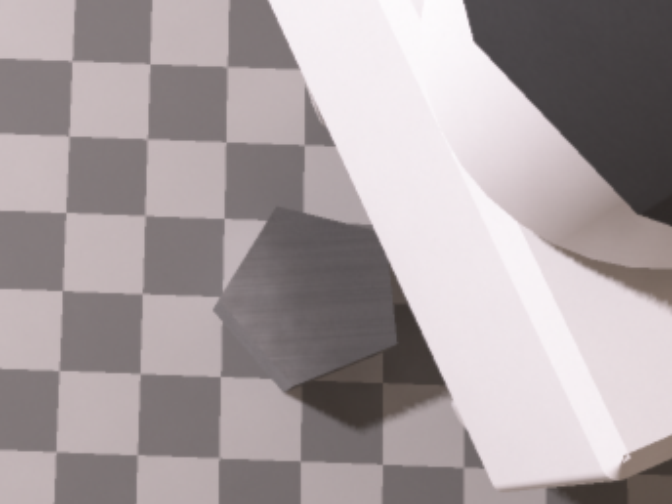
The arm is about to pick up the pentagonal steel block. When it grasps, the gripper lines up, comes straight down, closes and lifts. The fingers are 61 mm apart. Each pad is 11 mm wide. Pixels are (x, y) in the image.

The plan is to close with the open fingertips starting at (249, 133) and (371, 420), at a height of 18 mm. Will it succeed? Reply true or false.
false
